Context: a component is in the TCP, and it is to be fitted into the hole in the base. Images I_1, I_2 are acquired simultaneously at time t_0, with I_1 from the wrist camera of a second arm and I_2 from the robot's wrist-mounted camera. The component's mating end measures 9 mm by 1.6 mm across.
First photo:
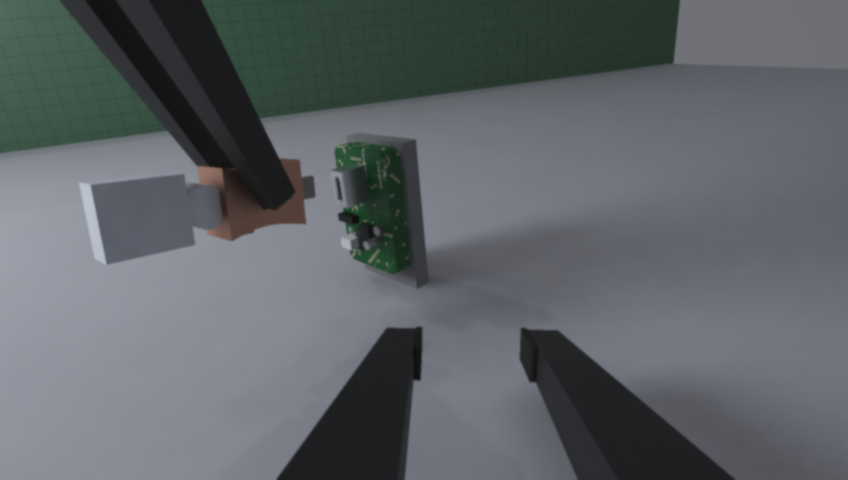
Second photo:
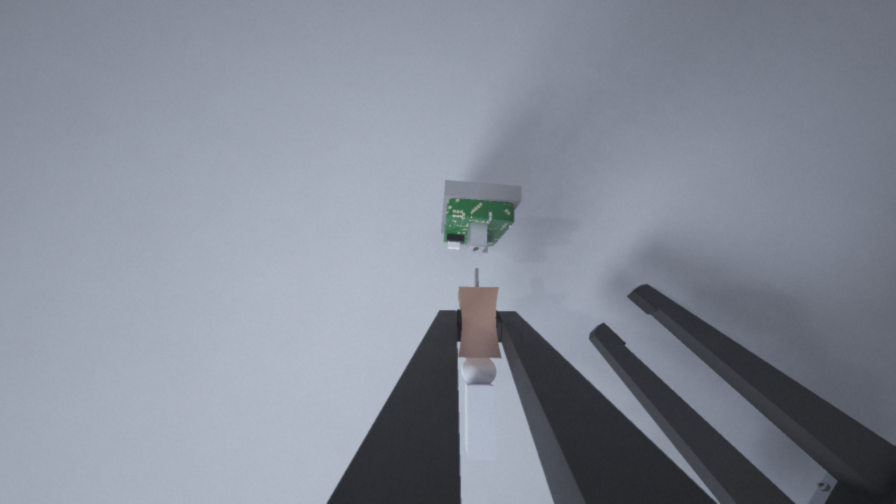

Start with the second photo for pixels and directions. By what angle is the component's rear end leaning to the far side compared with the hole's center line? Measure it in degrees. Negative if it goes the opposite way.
-7.6

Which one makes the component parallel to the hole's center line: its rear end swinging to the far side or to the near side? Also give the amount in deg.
far side, 7.6°

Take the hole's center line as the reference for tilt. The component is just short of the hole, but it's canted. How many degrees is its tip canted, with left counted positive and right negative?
+3.4°

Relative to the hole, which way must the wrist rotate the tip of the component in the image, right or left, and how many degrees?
Right, 3.4 degrees

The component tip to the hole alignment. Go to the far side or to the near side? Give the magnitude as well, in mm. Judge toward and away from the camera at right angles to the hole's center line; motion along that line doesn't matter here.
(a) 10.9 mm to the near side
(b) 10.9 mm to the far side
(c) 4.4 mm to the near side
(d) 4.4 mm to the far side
d

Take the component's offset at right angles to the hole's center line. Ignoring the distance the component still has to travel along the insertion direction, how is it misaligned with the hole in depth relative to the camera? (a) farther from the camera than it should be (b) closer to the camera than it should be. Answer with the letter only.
b
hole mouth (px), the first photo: (338, 189)
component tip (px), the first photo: (313, 186)
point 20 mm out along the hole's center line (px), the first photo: (297, 203)
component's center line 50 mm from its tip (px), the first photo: (186, 207)
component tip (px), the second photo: (476, 270)
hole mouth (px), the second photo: (476, 249)
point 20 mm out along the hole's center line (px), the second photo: (474, 288)
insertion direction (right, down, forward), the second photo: [0.06, -0.98, 0.21]
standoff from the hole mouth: 11.5 mm
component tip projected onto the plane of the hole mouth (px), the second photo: (477, 247)
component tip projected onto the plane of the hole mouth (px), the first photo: (336, 179)
